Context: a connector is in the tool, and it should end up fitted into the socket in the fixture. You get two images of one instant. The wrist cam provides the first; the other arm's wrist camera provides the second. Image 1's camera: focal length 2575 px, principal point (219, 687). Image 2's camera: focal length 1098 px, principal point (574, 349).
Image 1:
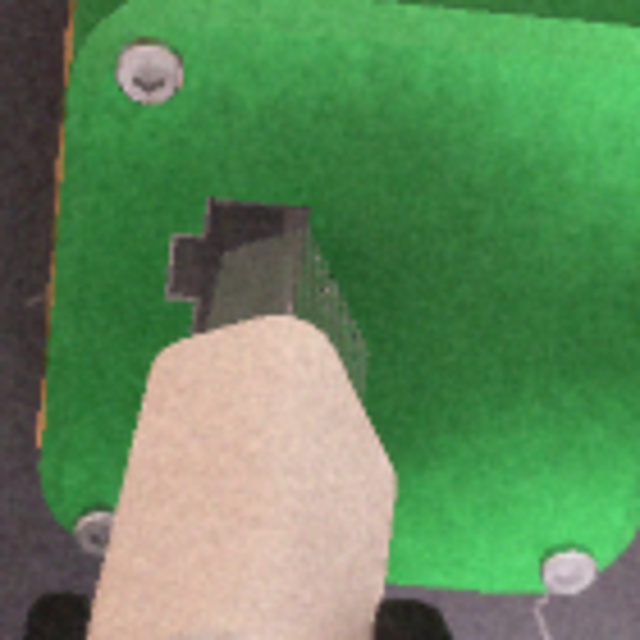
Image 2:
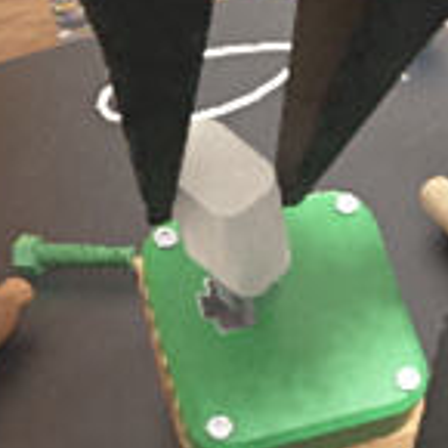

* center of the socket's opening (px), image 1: (248, 272)
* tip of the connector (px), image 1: (298, 301)
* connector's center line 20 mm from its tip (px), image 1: (267, 474)
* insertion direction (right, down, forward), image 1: [0.01, -0.71, 0.71]
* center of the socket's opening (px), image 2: (230, 302)
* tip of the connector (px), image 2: (247, 287)
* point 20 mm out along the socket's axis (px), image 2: (230, 255)
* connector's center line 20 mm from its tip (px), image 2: (235, 240)
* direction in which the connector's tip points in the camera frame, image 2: [-0.16, 0.38, 0.91]
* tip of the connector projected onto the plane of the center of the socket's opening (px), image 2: (247, 295)
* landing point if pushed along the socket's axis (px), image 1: (297, 269)
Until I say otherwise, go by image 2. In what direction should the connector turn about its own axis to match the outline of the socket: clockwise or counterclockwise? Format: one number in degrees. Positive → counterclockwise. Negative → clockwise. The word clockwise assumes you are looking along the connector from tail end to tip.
-30
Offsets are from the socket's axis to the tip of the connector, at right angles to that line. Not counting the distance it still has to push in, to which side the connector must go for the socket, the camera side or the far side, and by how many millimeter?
To the camera side, 1.6 mm.
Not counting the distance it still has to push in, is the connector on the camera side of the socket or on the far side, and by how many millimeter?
On the far side, 1.6 mm.
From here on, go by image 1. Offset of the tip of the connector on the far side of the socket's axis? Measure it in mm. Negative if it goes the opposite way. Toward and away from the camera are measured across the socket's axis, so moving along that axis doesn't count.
-0.2
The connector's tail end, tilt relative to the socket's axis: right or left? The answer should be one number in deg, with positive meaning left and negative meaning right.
7
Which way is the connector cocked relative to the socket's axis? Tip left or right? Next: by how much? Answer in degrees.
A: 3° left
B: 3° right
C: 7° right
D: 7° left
C
